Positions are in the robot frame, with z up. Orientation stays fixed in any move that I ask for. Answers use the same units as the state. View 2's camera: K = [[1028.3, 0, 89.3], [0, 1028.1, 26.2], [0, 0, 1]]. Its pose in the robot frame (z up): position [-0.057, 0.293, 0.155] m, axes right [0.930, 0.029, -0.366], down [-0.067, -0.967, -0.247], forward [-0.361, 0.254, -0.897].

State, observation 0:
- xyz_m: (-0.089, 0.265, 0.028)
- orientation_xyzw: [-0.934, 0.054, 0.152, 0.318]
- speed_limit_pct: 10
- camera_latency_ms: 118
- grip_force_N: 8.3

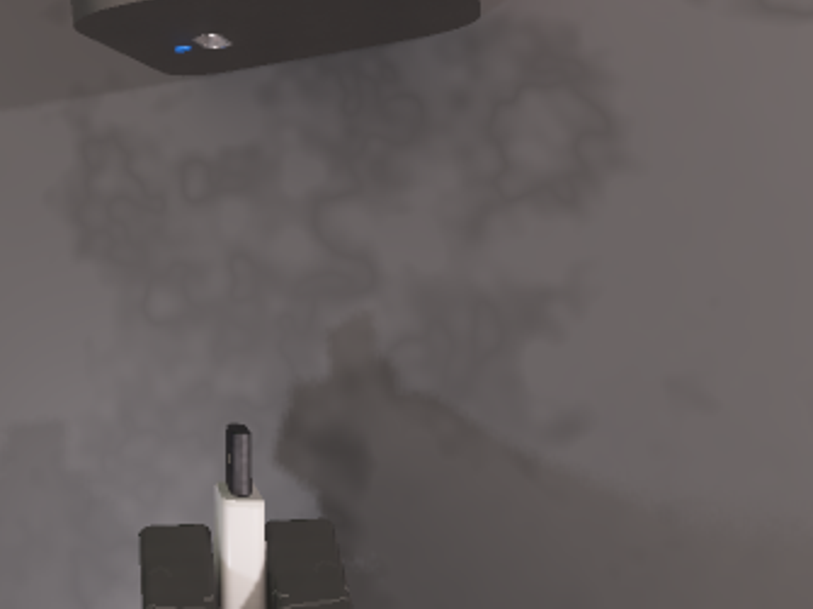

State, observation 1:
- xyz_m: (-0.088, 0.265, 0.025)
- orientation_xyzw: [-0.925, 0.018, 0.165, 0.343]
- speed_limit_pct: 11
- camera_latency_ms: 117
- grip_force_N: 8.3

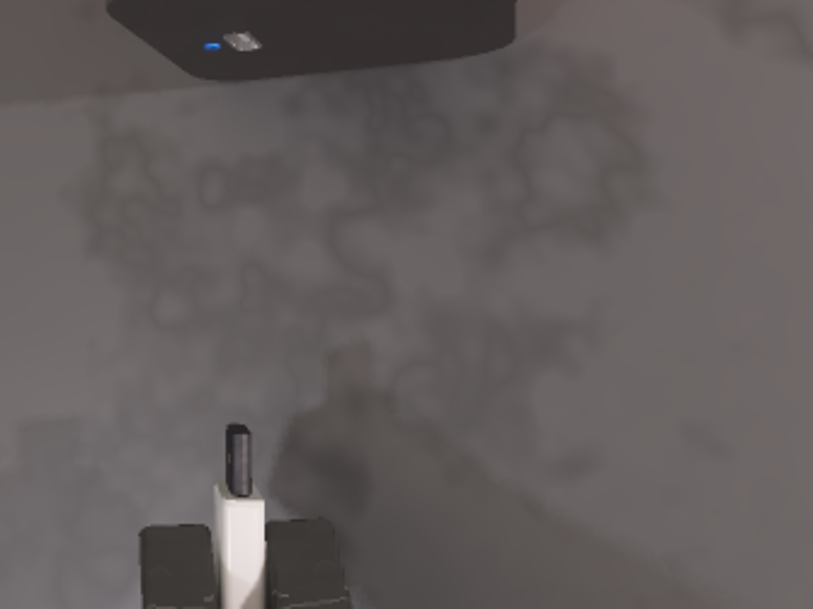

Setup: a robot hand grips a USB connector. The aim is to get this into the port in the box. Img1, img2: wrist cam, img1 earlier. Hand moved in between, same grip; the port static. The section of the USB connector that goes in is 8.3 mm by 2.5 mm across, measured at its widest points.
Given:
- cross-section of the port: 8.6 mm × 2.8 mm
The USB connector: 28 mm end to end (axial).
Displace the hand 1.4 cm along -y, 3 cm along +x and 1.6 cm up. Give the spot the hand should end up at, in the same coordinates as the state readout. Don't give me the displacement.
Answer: (-0.058, 0.251, 0.041)

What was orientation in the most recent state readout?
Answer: [-0.925, 0.018, 0.165, 0.343]

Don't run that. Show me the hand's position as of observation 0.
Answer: (-0.089, 0.265, 0.028)
